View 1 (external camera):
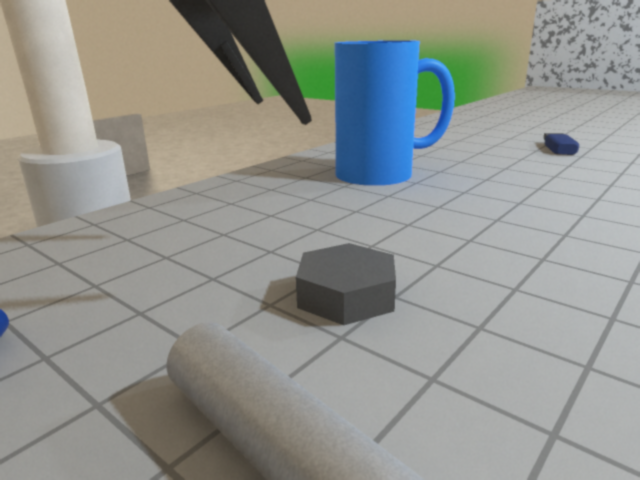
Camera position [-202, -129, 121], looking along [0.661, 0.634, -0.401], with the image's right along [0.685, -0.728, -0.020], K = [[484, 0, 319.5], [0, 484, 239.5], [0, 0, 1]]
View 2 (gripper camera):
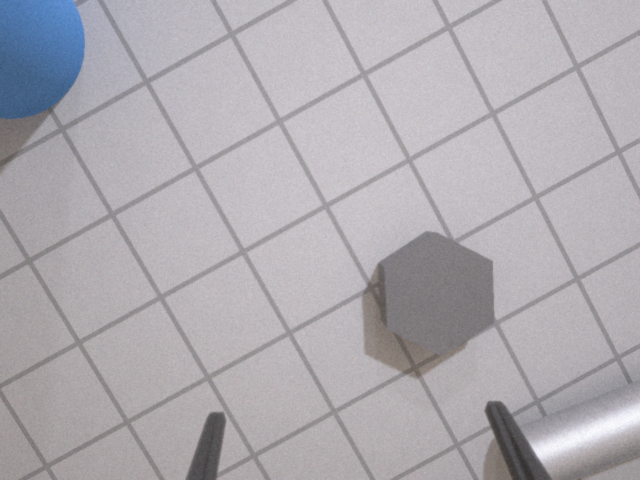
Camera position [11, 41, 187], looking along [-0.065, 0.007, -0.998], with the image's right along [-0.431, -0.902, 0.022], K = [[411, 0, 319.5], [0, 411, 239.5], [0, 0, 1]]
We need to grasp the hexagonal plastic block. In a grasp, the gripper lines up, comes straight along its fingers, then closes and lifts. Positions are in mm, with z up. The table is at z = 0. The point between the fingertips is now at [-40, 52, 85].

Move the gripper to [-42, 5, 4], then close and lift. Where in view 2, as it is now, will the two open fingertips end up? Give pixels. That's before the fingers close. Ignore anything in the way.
[359, 288] and [506, 283]

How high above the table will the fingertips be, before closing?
4 mm

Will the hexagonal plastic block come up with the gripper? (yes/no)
yes

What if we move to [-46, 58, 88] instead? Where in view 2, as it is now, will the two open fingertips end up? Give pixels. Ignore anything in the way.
[211, 457] and [479, 446]

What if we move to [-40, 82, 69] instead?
[143, 433] and [370, 424]
